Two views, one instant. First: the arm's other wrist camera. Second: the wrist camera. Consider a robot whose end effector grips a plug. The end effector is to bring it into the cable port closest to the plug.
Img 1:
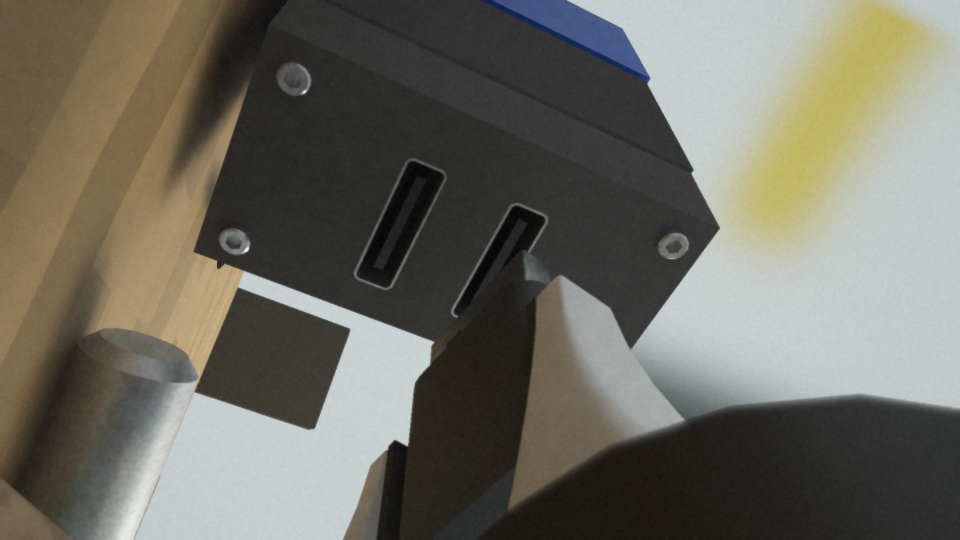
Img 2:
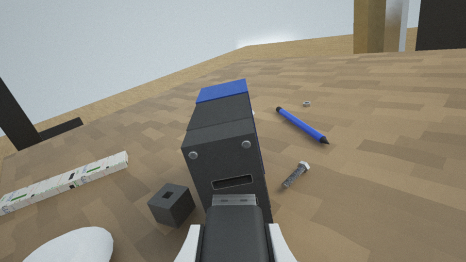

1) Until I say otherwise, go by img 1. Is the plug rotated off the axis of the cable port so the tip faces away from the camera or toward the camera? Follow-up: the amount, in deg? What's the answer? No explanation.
0°
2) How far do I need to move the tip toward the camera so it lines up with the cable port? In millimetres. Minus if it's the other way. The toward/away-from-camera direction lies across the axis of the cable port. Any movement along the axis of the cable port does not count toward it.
-0.2
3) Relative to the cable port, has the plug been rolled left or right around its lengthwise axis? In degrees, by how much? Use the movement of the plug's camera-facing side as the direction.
right, 12°
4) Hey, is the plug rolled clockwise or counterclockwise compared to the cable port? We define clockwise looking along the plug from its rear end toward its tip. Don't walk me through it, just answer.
clockwise
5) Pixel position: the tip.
(488, 307)
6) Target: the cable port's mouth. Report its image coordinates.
(497, 267)
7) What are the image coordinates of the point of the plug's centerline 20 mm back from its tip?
(490, 397)
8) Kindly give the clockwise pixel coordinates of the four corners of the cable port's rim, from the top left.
(513, 203), (547, 217), (483, 325), (451, 313)
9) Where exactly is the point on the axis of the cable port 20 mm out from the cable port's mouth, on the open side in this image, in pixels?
(501, 343)
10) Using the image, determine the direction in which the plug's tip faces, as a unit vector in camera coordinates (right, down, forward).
[0.00, -0.54, 0.84]
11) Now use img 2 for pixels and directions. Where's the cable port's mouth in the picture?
(232, 182)
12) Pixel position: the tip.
(234, 197)
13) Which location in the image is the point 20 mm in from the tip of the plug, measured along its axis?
(234, 228)
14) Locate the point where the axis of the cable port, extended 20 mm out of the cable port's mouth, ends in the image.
(232, 207)
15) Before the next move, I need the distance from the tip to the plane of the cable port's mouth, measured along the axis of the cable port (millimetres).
11.5 mm
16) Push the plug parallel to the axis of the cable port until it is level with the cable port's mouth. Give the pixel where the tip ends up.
(233, 184)
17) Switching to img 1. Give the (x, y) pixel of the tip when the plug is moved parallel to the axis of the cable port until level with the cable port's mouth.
(487, 266)
